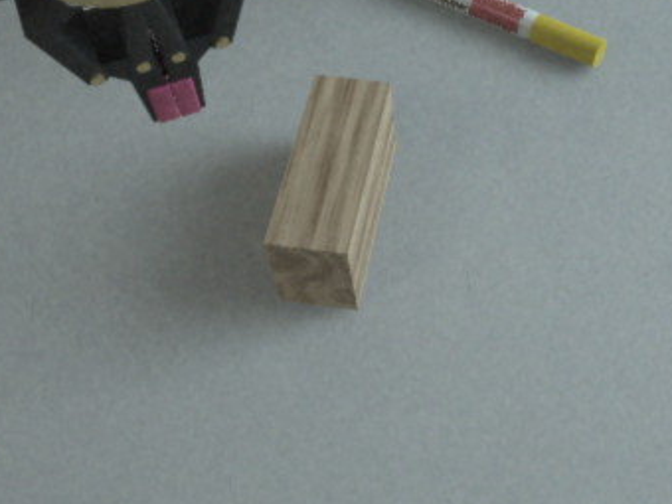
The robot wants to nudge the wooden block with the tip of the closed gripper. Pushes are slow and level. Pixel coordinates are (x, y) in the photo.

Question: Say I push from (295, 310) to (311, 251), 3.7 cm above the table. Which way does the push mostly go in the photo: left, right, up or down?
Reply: up

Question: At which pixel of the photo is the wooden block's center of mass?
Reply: (335, 190)

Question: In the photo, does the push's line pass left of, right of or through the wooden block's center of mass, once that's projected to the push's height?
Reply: Through it

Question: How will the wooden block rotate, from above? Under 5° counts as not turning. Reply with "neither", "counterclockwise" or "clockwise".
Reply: neither
